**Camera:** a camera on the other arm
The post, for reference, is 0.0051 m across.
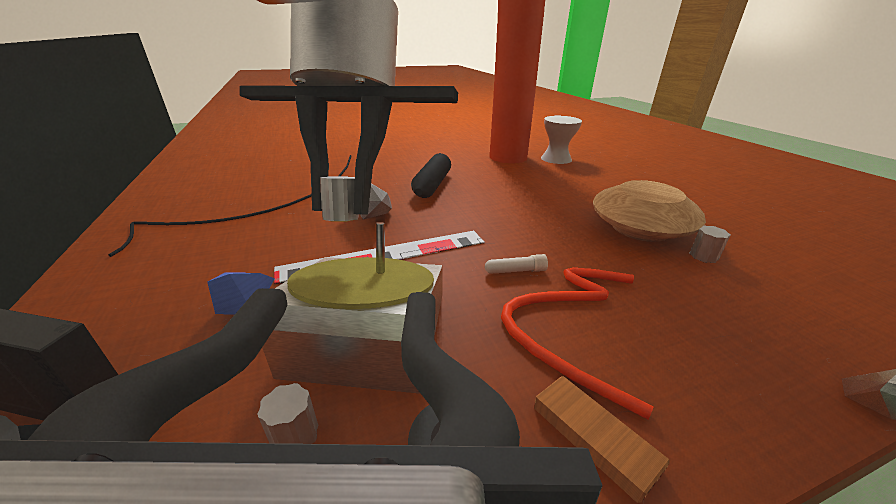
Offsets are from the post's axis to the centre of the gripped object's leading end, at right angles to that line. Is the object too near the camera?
No
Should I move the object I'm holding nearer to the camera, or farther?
I should move it nearer.
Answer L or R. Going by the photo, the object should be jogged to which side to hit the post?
R
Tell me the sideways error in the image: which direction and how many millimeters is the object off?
Left, 22 mm
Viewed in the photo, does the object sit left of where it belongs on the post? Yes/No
Yes
